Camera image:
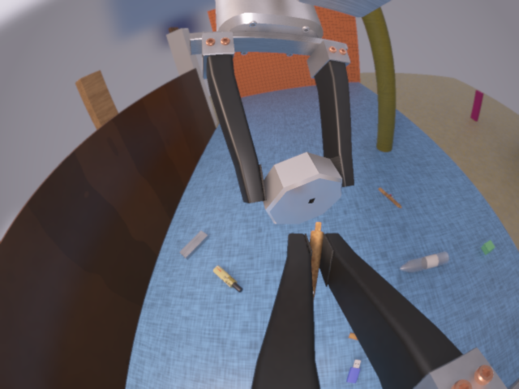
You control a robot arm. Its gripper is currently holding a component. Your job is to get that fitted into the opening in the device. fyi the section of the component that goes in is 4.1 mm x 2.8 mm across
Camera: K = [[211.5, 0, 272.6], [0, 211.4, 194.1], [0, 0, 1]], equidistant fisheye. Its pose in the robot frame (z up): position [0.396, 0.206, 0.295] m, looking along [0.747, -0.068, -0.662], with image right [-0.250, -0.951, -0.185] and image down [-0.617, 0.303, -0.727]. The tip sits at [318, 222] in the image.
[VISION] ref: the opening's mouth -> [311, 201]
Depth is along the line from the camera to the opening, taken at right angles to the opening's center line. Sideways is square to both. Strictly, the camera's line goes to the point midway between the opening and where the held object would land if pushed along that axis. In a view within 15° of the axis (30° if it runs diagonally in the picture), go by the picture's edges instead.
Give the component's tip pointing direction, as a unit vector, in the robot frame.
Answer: [0.75, -0.46, 0.48]
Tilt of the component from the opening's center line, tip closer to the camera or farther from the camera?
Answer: closer
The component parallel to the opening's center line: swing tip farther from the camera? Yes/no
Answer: yes
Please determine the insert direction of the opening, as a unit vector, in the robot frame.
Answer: [0.97, 0.00, 0.26]
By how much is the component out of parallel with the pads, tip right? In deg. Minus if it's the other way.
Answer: 8
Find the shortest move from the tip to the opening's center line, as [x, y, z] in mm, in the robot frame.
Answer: [-0.7, -0.8, 2.7]
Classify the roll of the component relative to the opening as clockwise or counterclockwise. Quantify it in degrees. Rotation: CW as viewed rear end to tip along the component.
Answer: Hard to tell from this view: somewhere between 3° counterclockwise and 61° counterclockwise. I'd look again from closer, or from another side.
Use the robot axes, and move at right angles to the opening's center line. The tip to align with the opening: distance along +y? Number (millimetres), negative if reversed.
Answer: -0.8
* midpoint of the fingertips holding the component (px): [312, 250]
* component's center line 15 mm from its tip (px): [314, 252]
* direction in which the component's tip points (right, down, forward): [0.16, -0.95, 0.27]
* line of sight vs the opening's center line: 62°
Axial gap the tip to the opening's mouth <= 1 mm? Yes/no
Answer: no
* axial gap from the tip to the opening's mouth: 11.7 mm
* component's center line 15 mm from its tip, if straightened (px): [330, 248]
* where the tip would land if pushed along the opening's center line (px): [310, 204]
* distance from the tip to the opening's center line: 2.9 mm
